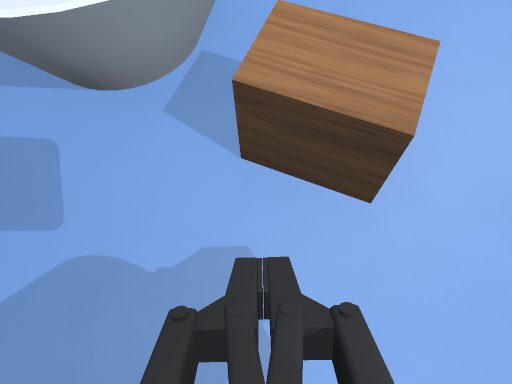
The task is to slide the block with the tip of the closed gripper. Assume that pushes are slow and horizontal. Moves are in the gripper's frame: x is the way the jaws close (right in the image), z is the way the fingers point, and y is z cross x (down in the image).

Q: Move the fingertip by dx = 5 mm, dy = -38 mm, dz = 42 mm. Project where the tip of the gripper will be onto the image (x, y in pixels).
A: (269, 133)

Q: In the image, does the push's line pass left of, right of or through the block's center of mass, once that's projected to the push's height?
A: Left of it

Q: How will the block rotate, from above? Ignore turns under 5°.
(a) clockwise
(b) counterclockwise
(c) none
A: a

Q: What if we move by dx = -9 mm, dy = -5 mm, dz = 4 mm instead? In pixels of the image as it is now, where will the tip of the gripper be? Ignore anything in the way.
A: (236, 252)

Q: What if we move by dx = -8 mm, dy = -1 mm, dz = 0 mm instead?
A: (238, 267)
